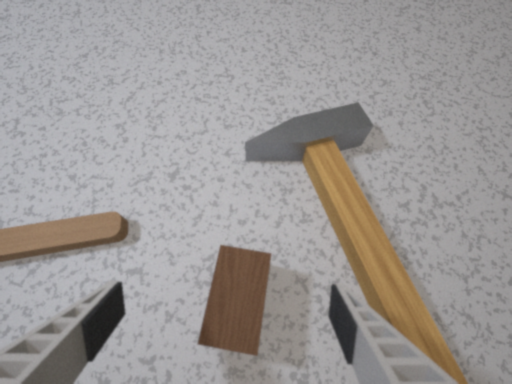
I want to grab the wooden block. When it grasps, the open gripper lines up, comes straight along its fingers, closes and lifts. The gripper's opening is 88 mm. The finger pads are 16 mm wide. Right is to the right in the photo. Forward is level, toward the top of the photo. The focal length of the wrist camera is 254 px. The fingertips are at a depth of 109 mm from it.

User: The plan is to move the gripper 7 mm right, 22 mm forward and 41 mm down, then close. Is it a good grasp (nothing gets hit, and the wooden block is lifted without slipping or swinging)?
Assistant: Yes

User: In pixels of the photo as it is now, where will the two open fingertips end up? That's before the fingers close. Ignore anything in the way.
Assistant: [174, 263] and [318, 265]

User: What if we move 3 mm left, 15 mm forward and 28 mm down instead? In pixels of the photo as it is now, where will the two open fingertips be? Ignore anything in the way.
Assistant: [147, 271] and [306, 273]

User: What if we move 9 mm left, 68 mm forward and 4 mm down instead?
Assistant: [140, 167] and [296, 170]

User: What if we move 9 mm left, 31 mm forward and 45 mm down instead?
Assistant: [152, 249] and [290, 251]

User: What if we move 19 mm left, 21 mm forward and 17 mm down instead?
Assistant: [110, 256] and [279, 259]

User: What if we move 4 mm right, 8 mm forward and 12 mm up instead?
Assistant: [124, 274] and [344, 277]

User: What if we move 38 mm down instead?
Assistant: [154, 302] and [310, 304]
